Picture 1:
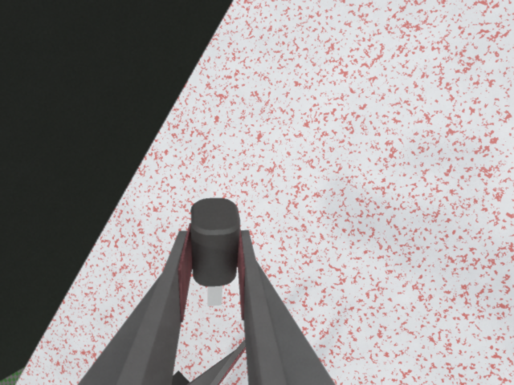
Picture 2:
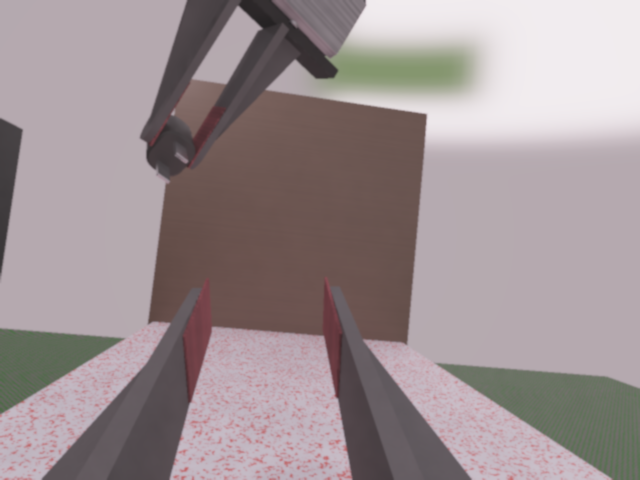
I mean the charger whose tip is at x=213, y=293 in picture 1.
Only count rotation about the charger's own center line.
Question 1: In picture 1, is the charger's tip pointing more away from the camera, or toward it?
Away

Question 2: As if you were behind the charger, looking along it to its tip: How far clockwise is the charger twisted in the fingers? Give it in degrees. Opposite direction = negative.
-5.2
